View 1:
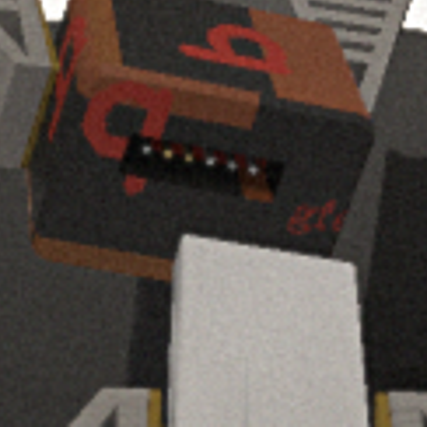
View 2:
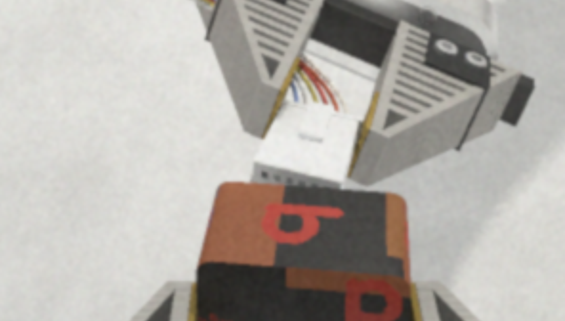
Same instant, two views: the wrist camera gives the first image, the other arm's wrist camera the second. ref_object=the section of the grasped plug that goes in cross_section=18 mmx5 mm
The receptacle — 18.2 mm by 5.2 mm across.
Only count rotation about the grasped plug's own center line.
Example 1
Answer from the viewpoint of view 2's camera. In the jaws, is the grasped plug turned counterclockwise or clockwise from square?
Counterclockwise
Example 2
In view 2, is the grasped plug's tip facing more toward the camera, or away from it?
Toward
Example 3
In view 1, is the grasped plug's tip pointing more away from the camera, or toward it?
Away
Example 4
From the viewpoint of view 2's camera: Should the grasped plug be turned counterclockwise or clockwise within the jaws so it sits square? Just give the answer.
Clockwise
